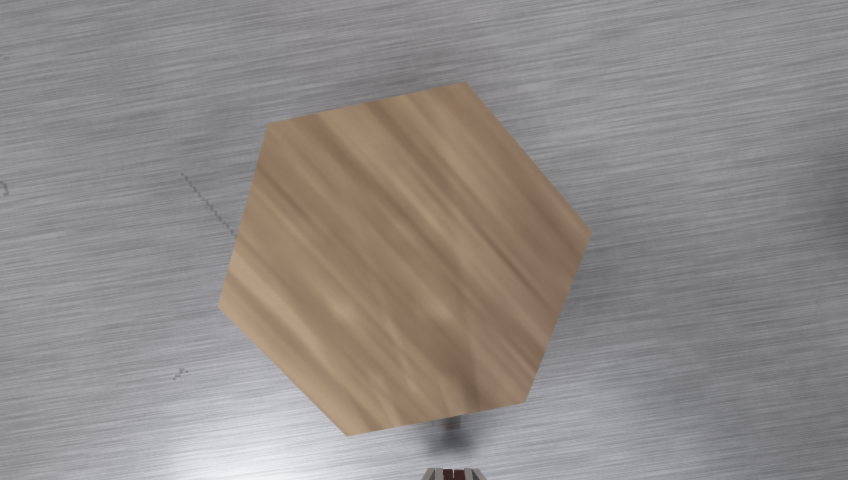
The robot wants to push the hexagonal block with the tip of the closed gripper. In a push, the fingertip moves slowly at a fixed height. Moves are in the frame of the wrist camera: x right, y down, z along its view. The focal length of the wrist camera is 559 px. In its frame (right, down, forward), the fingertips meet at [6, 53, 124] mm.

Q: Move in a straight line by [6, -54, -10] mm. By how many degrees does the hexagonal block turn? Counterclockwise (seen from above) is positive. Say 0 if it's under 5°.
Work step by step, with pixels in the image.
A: The push goes from [453, 478] to [486, 232].
In the image, it goes mostly up.
The center of mass is at [403, 262].
The push's line passes right of the center of mass.
Pushing up, right of the center of mass, turns it counterclockwise.
Answer: 24
